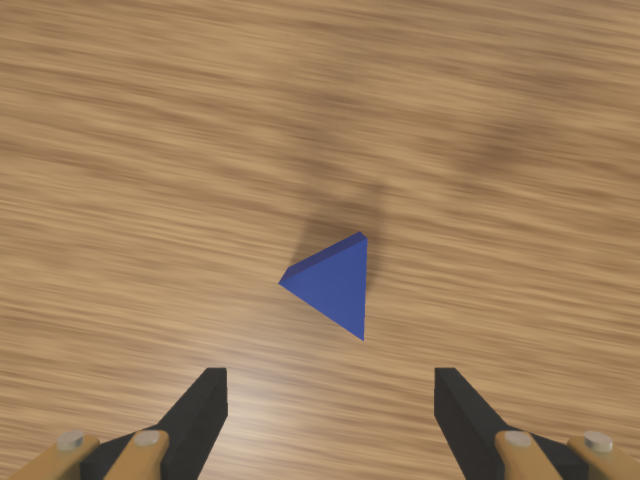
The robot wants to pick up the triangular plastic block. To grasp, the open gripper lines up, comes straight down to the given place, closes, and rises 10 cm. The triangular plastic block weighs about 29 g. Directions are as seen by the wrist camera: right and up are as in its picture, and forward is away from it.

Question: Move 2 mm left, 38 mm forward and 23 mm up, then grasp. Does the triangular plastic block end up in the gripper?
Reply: No.
